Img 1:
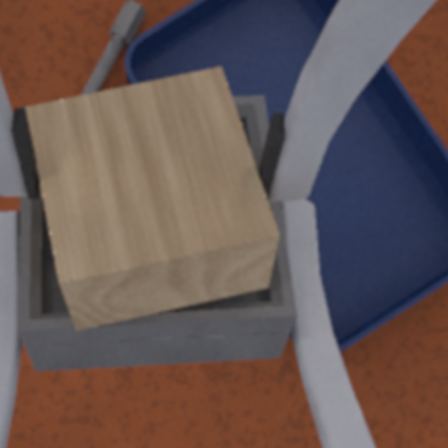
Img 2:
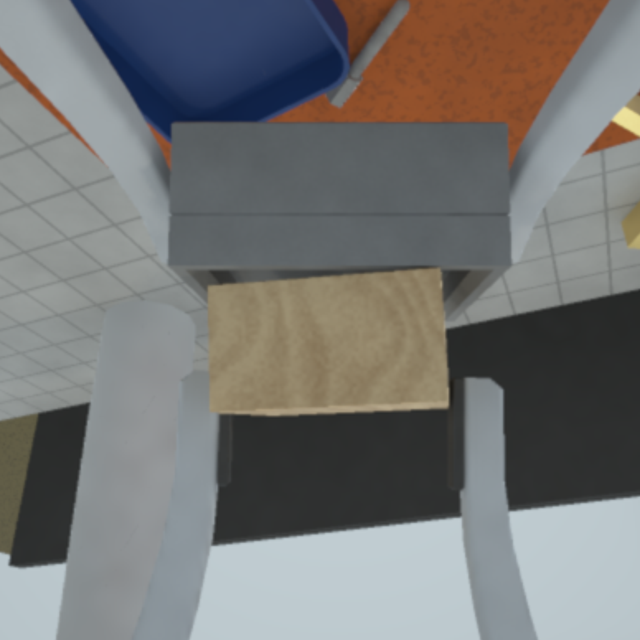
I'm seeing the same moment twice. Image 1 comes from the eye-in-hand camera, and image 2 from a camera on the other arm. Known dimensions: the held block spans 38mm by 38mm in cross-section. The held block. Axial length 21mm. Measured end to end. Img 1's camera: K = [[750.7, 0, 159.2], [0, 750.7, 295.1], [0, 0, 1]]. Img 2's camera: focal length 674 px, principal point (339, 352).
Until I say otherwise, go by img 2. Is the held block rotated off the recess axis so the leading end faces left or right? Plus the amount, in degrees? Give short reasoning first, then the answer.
Leading end at (340, 298)
20 mm back along its center line: (344, 405)
If it were straight, that would be at (340, 405)
The difference has a component of 4.3 px right
At about 5.43 px/mm, that's 4.3 / 5.43 = 0.8 mm
Its tail end leans asin(0.8 / 20) = 2° that way, so its leading end points left
Final answer: Left, 2 degrees
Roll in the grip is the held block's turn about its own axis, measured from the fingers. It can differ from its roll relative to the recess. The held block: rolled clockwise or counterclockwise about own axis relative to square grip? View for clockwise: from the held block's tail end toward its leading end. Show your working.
Across its leading end, its midline runs from (242, 305) to (442, 291)
Square in the fingers, that would run from (238, 301) to (440, 295)
So it's rolled about 13° counterclockwise
Final answer: Counterclockwise
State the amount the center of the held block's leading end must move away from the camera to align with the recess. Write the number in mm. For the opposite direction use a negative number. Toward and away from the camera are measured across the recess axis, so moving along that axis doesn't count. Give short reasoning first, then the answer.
Img 2: leading end at (340, 298), recess at (339, 299)
Img 1: leading end at (151, 226), recess at (150, 204)
Let g be the gap along the axis, d the offset away from img 2's camera, and s the offset to the right in img 2
s ≈ 0.1 mm
In img 2 it looks -0.2 mm out along the axis: 0.98 g + 0.19 d = -0.2
In img 1 it looks -4.6 mm out along the axis: 0.53 g + 0.85 d - 0.03 s = -4.6
Solving: g = 1.0 mm, d = -6.0 mm
Final answer: 6.0
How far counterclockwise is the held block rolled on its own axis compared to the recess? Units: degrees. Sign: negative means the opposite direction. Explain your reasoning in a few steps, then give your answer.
Across its leading end, its midline runs from (242, 305) to (442, 291)
Matched to the recess, that would run from (239, 302) to (441, 294)
So it's rolled about 10° counterclockwise
Final answer: 10
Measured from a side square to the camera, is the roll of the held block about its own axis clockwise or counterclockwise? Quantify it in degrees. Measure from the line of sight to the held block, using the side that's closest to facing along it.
Counterclockwise, 9 degrees
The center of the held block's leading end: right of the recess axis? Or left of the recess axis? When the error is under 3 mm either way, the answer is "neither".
neither
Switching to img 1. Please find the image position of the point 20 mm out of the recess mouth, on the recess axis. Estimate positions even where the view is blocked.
(149, 145)
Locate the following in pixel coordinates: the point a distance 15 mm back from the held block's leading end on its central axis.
(147, 185)
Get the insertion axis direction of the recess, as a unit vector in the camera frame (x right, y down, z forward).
[0.00, 0.42, 0.91]
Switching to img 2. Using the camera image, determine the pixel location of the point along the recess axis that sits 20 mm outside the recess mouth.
(339, 401)
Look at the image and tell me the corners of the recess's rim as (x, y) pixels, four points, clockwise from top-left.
(200, 272), (479, 272), (438, 318), (240, 318)
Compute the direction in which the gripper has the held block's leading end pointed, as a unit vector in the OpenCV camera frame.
[-0.04, -0.99, 0.11]
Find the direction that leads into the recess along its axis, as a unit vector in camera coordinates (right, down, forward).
[0.00, -0.99, 0.11]
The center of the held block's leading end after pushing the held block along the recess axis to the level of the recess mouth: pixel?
(340, 293)
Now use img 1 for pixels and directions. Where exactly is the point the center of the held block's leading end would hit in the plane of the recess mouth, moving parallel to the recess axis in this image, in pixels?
(151, 229)
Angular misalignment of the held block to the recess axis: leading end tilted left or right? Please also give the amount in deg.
Right, 2 degrees
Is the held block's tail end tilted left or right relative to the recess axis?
Left
